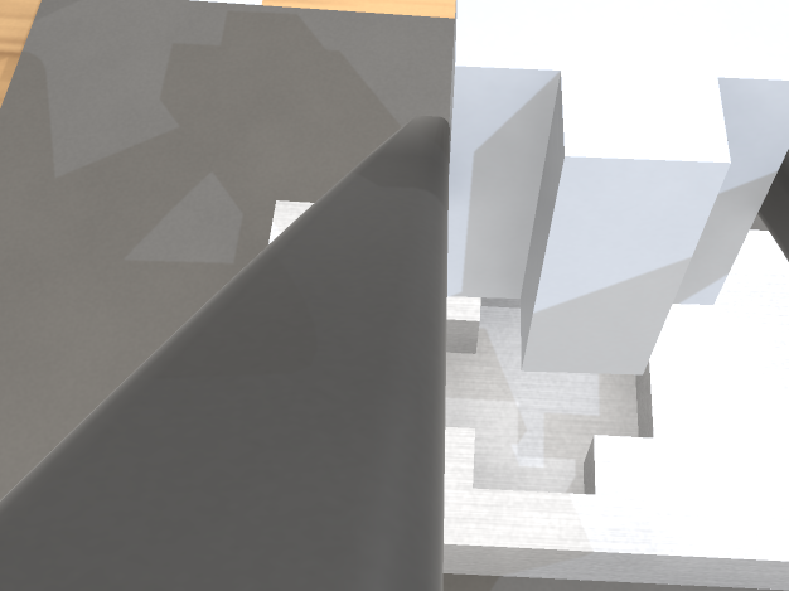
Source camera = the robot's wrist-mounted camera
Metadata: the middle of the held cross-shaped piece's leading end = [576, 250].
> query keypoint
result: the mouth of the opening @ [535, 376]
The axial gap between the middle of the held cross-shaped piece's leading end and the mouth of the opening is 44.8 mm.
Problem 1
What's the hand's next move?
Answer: Shift the held cross-shaped piece 3.7 mm away from the viewer. Then slide it straight in.

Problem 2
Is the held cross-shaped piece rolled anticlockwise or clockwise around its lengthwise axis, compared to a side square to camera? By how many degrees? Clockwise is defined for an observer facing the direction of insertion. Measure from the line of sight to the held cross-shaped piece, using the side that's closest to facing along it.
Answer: Anticlockwise, 14°
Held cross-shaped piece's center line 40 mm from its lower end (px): [631, 24]
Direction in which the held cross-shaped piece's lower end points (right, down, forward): [-0.07, 0.59, 0.81]
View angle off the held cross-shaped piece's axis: 32°
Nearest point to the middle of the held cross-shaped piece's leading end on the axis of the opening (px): [570, 222]
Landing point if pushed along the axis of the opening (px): [539, 400]
